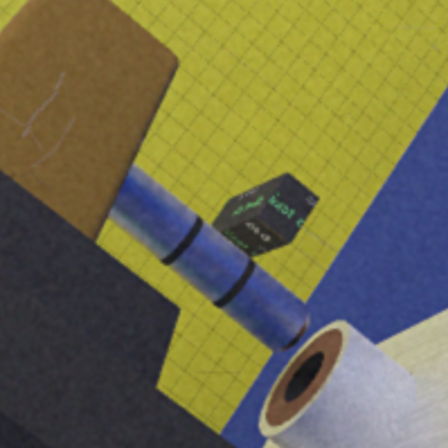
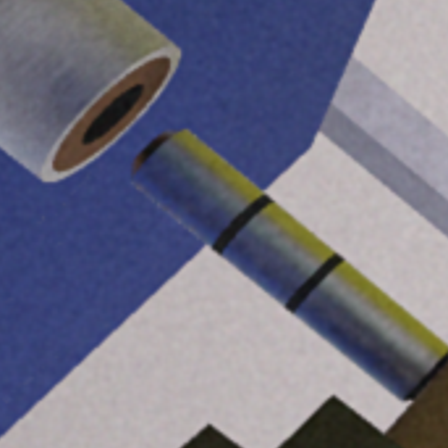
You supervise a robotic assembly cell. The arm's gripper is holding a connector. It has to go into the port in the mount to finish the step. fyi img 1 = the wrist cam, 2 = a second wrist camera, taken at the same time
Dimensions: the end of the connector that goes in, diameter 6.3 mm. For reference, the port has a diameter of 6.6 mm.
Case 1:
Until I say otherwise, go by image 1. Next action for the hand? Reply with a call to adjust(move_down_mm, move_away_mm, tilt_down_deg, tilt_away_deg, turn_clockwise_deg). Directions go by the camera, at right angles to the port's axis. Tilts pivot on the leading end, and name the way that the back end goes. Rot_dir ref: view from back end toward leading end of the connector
adjust(3.1, -1.7, 1, 0, 0)
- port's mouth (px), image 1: [304, 376]
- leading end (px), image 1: [296, 333]
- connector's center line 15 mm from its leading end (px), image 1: [194, 250]
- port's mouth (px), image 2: [112, 113]
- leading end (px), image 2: [150, 149]
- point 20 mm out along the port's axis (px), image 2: [314, 275]
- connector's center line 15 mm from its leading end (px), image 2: [296, 268]
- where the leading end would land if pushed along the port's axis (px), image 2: [118, 123]
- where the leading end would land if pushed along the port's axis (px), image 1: [317, 350]
